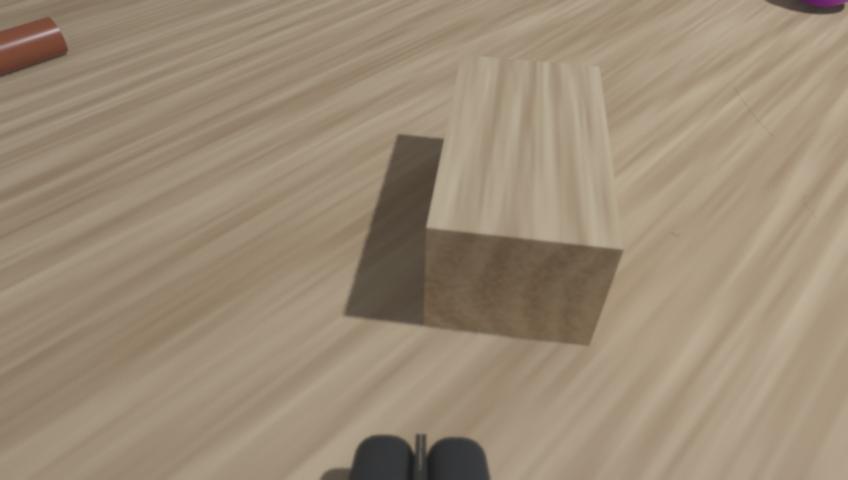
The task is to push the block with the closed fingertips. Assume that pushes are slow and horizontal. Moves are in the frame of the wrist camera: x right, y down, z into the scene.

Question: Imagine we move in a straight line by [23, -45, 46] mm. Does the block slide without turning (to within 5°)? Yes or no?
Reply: Yes
